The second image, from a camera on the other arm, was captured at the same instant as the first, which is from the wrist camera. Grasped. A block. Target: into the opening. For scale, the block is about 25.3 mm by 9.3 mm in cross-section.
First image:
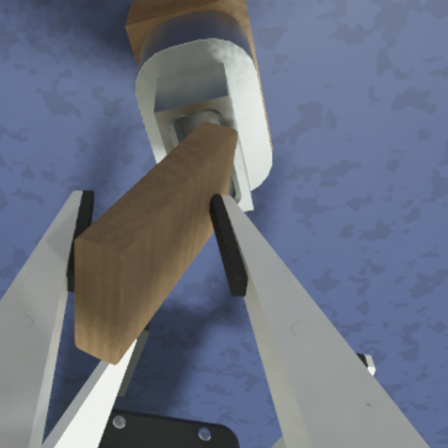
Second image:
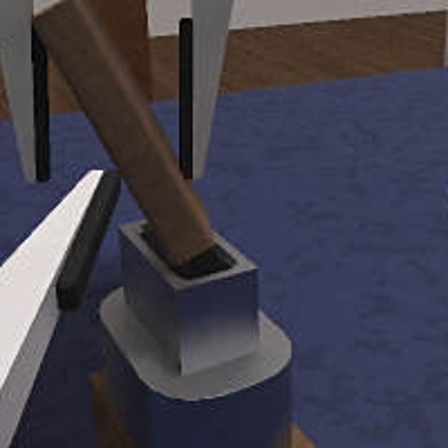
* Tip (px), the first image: (213, 172)
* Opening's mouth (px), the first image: (206, 163)
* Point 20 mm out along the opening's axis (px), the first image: (209, 214)
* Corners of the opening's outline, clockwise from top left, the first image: (171, 122), (216, 112), (237, 201), (197, 209)
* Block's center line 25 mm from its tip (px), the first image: (168, 223)
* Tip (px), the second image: (190, 233)
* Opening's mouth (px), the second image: (183, 245)
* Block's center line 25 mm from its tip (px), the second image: (132, 131)
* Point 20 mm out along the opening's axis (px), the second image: (177, 156)
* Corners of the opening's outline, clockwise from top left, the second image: (137, 227), (181, 217), (234, 264), (185, 278)
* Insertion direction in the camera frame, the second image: [0.02, 0.94, 0.34]
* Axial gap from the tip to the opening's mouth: 2.8 mm
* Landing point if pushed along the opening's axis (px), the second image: (191, 245)
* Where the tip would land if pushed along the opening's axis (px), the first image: (212, 165)
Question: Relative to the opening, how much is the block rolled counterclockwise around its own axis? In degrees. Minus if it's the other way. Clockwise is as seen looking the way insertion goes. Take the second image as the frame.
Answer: -18.9
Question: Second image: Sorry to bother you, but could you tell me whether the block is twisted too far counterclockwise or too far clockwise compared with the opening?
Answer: Clockwise
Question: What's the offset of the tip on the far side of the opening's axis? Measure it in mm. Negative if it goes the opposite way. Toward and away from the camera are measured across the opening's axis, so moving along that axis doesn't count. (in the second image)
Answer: -0.4
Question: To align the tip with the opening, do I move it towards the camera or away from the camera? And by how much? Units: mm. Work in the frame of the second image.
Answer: 0.4 mm away
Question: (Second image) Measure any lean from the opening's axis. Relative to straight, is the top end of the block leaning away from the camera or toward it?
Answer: It leans 3.1 degrees away from the camera.
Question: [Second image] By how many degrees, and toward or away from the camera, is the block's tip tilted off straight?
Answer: 3.1 degrees, toward the camera.
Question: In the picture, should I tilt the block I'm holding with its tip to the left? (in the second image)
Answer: Yes
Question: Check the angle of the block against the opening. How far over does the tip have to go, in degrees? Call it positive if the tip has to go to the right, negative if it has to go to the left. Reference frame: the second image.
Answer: -24.5°
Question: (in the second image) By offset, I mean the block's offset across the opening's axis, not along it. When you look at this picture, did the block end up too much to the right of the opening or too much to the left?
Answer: right
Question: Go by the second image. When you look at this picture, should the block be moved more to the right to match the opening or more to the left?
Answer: left
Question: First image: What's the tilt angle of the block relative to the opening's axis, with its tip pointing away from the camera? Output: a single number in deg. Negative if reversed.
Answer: 8.9
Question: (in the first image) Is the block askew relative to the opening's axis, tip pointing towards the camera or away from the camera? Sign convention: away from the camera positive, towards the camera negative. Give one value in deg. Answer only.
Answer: 8.9
